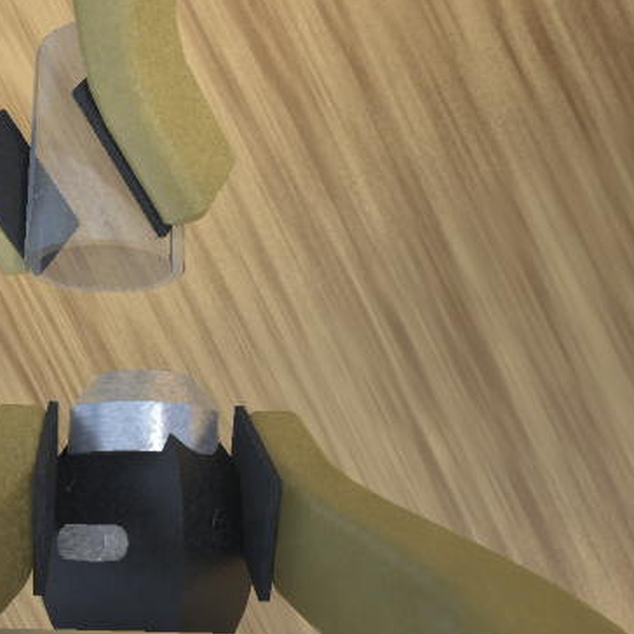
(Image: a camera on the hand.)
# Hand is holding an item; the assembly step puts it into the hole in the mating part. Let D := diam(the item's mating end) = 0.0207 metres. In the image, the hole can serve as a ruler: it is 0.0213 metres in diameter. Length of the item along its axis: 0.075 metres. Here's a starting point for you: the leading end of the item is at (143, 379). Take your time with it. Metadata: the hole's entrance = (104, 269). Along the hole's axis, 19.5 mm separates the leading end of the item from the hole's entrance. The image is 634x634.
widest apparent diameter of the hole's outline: 135 px
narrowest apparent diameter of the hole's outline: 45 px
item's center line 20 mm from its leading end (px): (142, 525)
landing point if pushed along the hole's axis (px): (145, 248)

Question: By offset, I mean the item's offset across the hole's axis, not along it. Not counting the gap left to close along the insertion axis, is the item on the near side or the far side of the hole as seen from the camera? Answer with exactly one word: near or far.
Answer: near

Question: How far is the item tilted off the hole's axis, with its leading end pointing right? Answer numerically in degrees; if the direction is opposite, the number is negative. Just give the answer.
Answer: 0

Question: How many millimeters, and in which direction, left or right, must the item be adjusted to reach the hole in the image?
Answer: 6 mm, left

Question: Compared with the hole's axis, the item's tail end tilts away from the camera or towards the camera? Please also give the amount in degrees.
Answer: 0°
